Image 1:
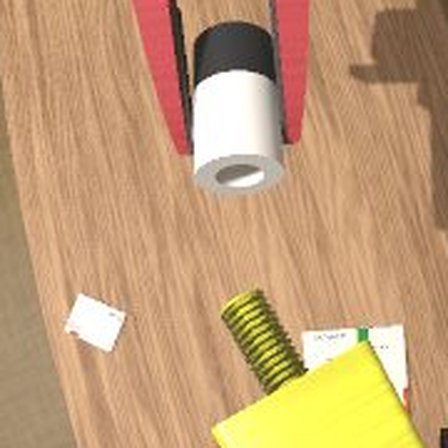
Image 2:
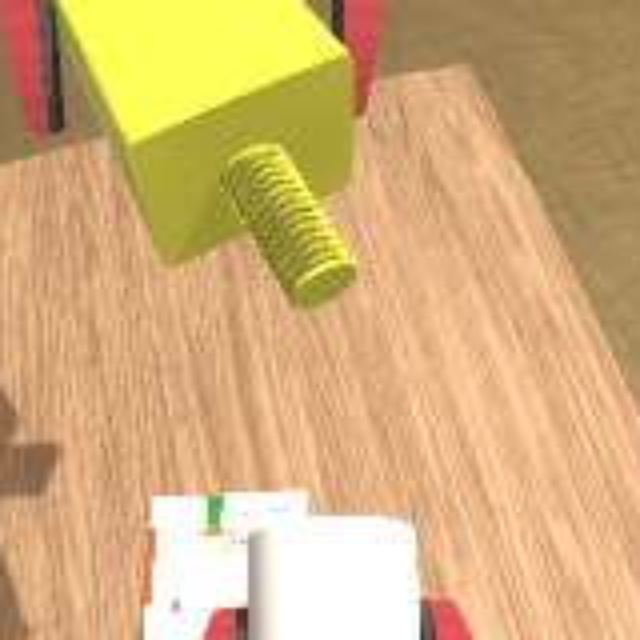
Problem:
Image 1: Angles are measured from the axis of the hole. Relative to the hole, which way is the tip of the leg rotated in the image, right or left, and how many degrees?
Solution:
Left, 25 degrees
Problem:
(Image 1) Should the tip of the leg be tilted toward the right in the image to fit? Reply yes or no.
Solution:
yes
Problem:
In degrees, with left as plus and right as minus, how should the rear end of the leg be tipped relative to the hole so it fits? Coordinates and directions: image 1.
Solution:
+25°
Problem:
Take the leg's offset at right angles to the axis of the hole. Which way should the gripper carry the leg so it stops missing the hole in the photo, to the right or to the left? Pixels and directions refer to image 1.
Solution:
It should carry it to the right.
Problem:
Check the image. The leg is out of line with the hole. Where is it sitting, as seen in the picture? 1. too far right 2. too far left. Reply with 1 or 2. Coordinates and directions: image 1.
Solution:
2
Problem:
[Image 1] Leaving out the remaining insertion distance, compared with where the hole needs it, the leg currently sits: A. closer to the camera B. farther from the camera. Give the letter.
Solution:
A
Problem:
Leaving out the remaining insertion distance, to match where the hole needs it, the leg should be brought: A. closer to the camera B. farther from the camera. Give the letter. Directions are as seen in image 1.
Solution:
B
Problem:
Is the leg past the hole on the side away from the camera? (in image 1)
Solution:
No
